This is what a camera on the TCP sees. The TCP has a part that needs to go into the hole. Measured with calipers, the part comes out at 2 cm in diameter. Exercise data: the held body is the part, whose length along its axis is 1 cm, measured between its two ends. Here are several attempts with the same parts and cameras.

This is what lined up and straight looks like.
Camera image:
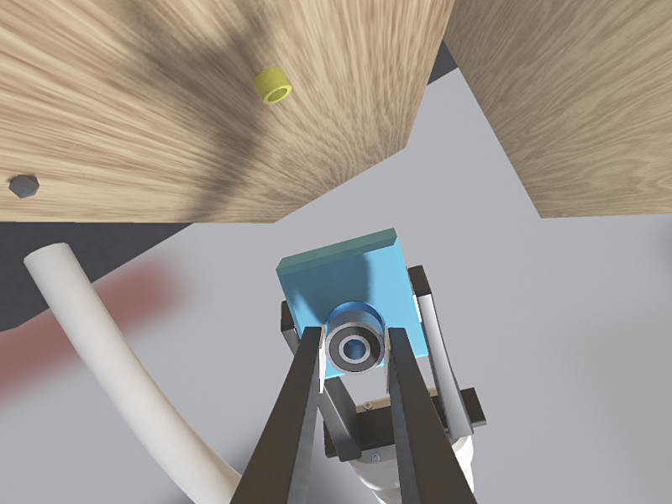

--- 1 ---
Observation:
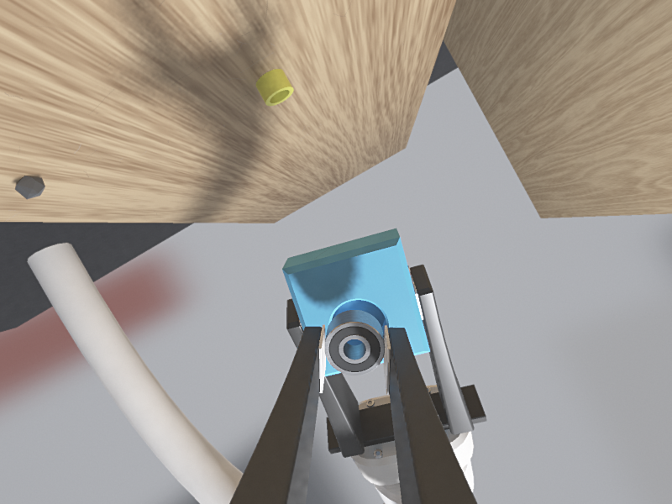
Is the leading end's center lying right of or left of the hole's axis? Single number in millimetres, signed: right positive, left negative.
-1
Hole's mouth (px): (358, 326)
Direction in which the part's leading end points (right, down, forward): [0.05, -0.28, 0.96]

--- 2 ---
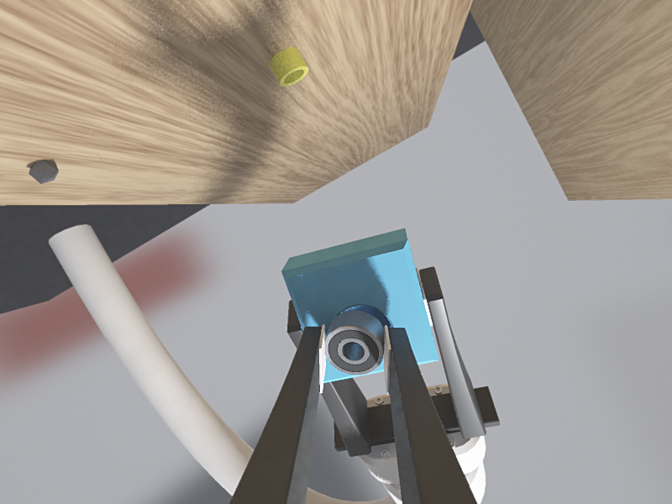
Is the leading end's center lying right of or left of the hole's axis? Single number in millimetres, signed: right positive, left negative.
-2
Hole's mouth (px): (362, 333)
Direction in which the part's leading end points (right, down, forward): [0.17, -0.40, 0.90]

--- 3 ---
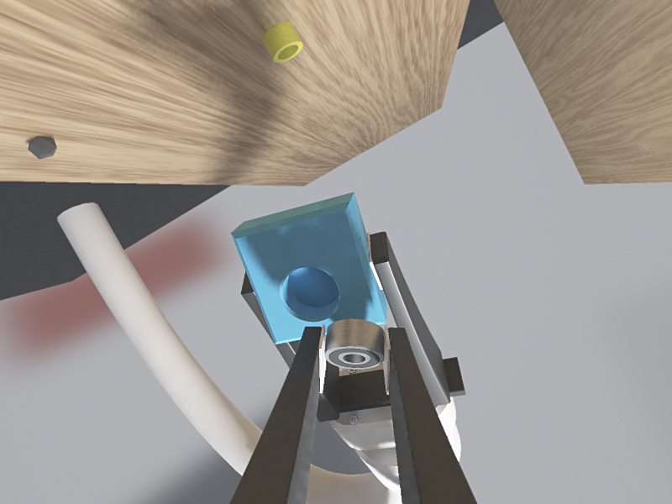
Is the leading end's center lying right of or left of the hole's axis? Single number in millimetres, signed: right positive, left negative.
19
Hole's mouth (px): (310, 294)
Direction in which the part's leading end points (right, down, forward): [0.07, -0.81, 0.59]

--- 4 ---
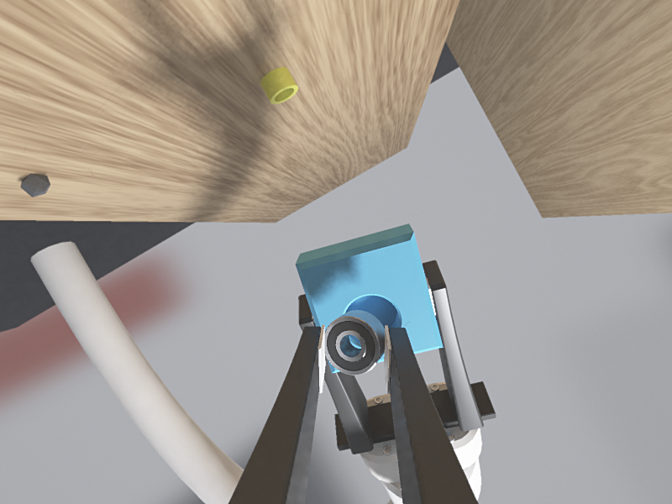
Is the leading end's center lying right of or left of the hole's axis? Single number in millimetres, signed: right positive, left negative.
-5
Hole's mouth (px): (371, 322)
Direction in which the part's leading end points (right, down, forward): [0.36, -0.09, 0.93]

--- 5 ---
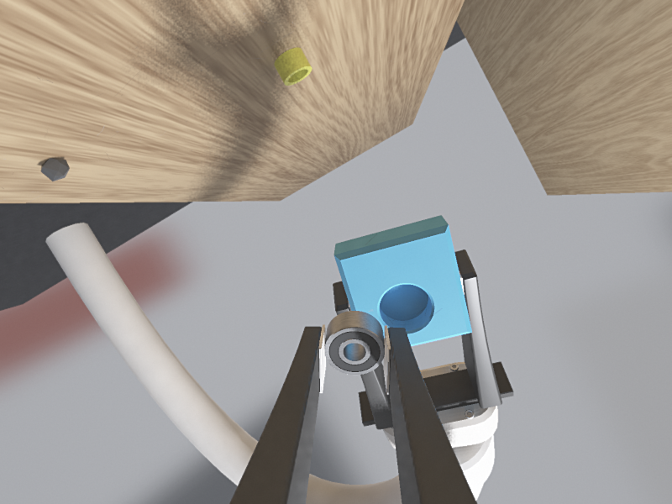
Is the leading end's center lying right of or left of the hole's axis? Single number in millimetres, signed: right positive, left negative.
-20
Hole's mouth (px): (405, 309)
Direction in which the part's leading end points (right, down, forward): [0.05, -0.44, 0.90]

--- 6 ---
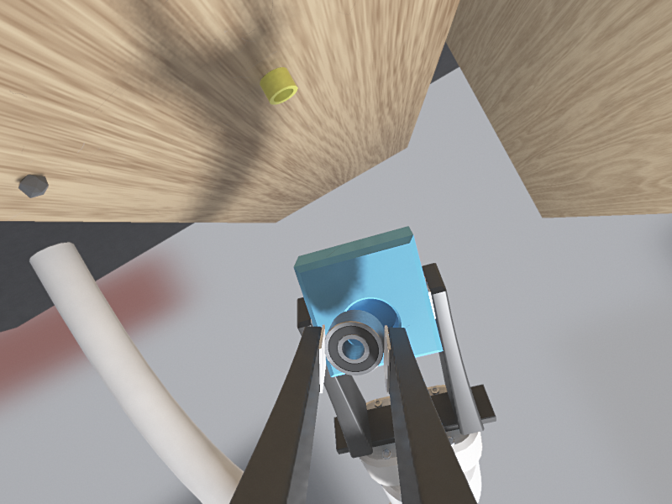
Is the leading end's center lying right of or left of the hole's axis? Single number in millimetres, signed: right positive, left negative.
-5
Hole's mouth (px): (370, 325)
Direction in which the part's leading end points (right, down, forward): [0.18, -0.27, 0.95]

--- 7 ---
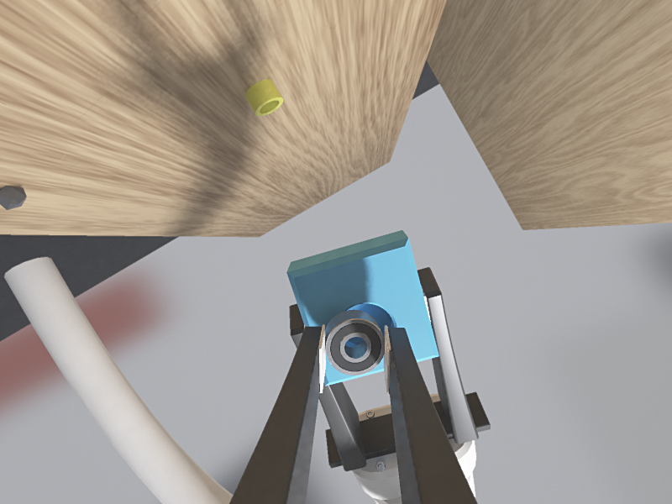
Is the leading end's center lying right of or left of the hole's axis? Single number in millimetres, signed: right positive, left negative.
-5
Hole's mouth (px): (366, 331)
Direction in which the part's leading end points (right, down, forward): [-0.08, -0.17, 0.98]
